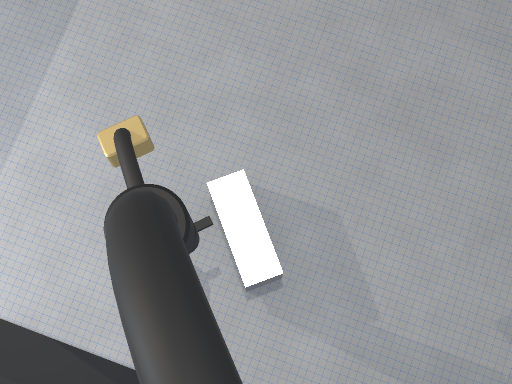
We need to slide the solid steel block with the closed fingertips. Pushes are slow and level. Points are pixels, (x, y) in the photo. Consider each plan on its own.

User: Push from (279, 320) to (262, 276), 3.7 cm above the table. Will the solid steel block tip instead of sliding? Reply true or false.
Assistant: false

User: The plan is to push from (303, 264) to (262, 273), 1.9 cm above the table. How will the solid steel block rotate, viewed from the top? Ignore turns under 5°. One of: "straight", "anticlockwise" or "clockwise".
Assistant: clockwise

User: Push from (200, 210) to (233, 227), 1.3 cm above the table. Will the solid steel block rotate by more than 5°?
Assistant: Yes.

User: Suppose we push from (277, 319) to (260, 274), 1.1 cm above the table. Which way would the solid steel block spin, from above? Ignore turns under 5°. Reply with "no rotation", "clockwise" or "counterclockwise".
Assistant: no rotation

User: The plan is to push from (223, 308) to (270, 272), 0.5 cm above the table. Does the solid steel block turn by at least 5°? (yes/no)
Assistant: yes

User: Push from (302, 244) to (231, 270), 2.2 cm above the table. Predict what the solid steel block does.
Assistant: It slides, and turns clockwise by about 50° (seen from above).

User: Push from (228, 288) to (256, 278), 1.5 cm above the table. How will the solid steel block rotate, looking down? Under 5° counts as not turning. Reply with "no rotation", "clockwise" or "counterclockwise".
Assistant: counterclockwise

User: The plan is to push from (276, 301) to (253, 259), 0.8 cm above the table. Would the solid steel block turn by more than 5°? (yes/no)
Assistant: no

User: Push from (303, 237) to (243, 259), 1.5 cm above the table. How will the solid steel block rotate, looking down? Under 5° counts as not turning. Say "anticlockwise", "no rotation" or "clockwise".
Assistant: clockwise

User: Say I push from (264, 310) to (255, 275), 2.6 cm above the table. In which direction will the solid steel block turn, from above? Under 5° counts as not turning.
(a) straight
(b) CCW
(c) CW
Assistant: a

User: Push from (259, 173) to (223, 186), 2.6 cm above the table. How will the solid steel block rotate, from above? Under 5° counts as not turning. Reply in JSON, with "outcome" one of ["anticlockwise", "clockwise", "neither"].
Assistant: {"outcome": "anticlockwise"}

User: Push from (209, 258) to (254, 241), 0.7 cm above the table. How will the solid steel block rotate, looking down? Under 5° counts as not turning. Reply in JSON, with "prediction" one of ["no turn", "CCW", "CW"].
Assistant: {"prediction": "CCW"}

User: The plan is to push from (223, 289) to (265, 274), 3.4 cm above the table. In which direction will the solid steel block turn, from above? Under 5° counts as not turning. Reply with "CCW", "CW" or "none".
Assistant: CCW
